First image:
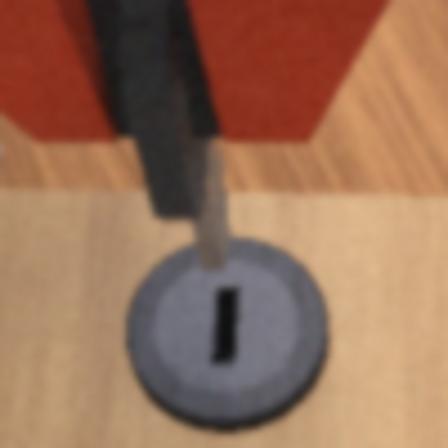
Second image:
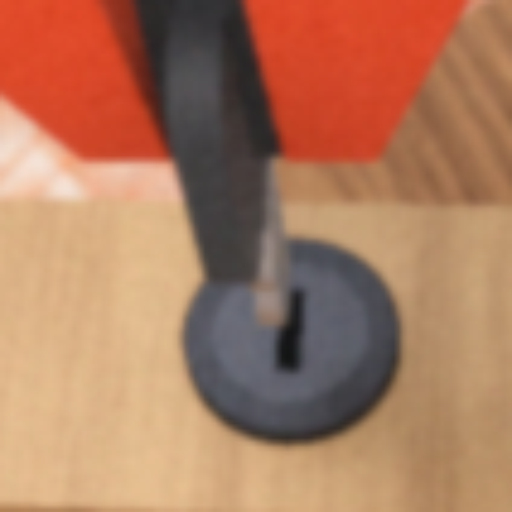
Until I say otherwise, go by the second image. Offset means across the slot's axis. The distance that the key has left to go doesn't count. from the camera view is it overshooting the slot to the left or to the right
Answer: to the left
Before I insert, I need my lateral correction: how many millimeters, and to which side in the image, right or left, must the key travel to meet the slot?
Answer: 1 mm, right
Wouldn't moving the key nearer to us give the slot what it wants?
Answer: No
